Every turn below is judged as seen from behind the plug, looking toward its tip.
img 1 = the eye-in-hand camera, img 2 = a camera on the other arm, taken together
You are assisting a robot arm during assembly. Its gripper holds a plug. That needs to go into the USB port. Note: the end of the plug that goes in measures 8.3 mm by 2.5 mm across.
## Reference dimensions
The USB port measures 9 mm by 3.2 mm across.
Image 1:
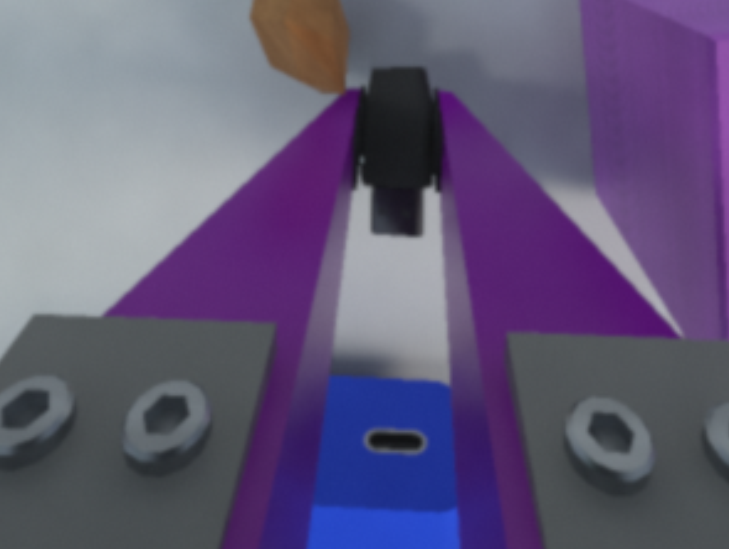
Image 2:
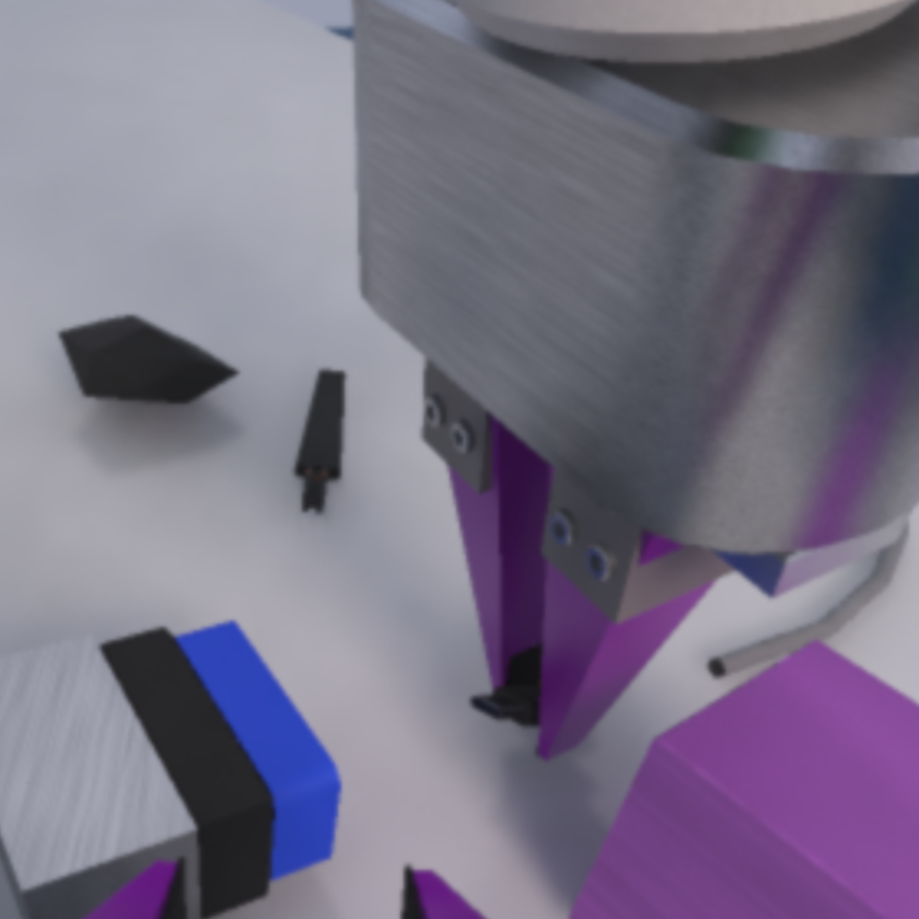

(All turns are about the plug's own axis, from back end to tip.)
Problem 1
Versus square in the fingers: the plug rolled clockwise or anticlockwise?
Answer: clockwise

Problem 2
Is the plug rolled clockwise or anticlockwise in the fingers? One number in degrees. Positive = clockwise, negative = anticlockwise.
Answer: 20
